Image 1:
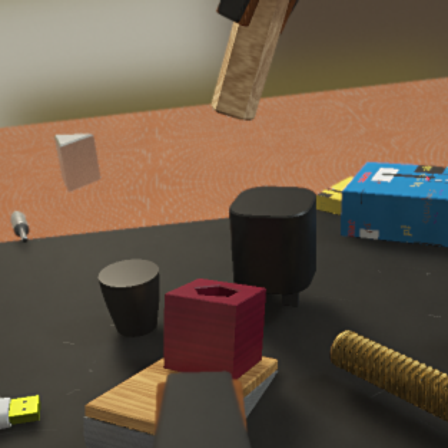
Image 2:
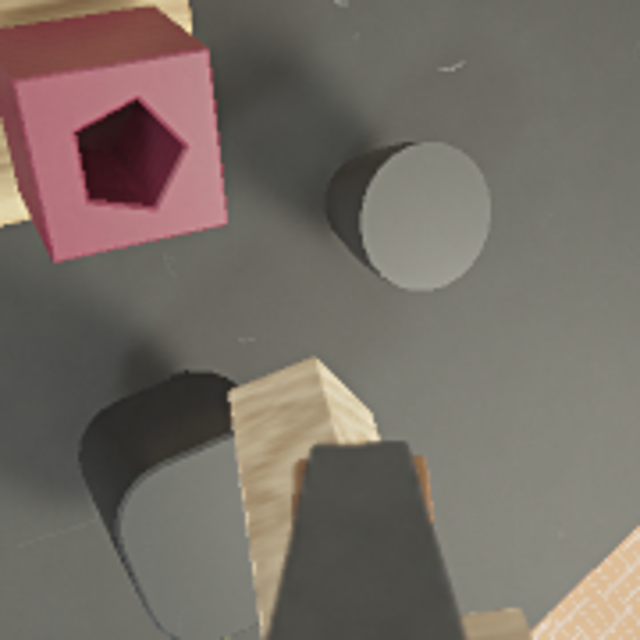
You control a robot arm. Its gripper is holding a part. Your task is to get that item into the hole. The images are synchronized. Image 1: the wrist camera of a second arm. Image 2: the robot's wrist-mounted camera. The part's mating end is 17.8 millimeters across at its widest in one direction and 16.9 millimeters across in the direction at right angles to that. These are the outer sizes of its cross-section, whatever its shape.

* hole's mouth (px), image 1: (216, 290)
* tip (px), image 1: (231, 115)
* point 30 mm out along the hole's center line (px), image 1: (219, 216)
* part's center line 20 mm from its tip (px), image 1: (246, 61)
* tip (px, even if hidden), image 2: (294, 416)
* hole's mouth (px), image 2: (129, 158)
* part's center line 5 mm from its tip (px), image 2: (299, 440)
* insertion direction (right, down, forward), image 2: [-0.40, -0.55, 0.73]
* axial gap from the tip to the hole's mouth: 67.8 mm
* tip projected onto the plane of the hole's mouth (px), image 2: (145, 214)
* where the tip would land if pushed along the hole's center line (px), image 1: (224, 285)
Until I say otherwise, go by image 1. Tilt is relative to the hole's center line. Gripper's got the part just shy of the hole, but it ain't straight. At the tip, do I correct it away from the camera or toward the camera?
Toward
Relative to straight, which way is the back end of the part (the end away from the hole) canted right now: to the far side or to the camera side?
Camera side
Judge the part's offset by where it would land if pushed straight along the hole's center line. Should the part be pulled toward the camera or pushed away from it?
pulled
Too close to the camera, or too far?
Too far.
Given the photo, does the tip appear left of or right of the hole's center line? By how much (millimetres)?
3.2 mm right
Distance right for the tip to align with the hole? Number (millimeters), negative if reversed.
-3.2
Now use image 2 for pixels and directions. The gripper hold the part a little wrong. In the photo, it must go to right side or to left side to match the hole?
Left side
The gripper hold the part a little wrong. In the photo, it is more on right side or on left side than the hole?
Right side
